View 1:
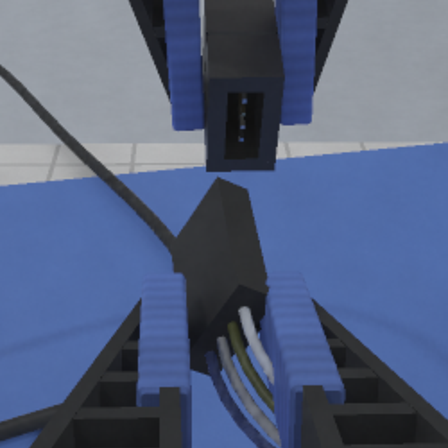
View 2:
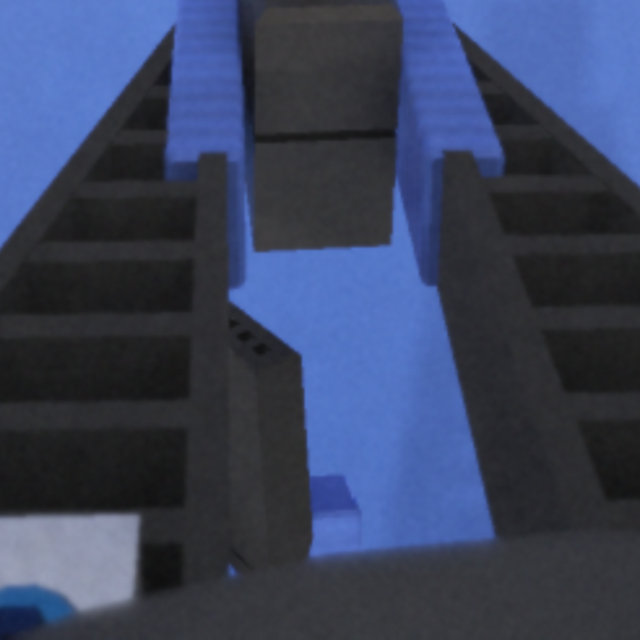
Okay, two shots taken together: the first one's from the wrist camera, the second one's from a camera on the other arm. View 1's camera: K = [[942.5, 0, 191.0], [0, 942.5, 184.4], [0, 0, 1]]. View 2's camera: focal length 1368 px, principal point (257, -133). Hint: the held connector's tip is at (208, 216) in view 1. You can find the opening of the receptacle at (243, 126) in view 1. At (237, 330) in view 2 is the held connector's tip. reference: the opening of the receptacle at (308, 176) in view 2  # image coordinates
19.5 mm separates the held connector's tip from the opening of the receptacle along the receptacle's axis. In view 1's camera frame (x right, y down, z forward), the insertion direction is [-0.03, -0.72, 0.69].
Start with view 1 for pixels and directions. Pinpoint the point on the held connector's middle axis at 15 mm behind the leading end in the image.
(218, 279)
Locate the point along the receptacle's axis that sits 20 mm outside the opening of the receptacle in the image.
(251, 213)
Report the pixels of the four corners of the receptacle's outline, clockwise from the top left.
(227, 92), (264, 92), (258, 158), (224, 159)
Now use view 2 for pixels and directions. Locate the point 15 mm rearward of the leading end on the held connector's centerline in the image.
(247, 459)
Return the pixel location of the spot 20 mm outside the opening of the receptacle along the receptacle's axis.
(304, 339)
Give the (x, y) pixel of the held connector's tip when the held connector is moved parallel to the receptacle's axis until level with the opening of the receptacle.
(237, 171)
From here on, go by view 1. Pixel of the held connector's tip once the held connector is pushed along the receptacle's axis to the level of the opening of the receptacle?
(204, 132)
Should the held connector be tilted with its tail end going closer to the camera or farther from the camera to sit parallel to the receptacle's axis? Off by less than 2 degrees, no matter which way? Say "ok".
Farther
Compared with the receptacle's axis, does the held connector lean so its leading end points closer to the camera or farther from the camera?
Farther
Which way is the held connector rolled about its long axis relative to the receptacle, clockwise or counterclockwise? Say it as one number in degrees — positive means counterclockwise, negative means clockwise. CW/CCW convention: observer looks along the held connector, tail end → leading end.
-29.0
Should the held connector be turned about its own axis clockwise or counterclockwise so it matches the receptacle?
Counterclockwise
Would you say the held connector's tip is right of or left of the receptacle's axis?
Left
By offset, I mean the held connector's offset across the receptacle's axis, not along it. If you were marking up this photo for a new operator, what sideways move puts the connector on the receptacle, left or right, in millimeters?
Right, 6.9 mm
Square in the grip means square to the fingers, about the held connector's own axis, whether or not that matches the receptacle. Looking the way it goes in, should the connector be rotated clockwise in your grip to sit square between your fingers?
No
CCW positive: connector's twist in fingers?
-28.7°
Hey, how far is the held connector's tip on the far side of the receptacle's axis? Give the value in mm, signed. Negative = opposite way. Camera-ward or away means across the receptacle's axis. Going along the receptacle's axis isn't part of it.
0.7
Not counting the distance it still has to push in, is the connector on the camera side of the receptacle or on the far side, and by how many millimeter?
On the far side, 0.7 mm.
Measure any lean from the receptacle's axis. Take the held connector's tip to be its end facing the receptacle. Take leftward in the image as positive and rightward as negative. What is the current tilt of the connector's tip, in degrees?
4.1°
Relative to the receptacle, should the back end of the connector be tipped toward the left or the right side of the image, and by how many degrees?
Toward the left side, 4.1 degrees
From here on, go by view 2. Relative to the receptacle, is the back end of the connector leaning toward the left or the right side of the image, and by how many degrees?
Toward the right side, 4.2 degrees
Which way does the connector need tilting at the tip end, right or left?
Right
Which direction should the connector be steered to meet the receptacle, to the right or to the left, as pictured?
It should be steered to the right.
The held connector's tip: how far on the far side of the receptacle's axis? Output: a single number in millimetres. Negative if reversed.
0.6
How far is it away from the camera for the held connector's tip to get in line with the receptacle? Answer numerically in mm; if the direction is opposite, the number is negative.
-0.6
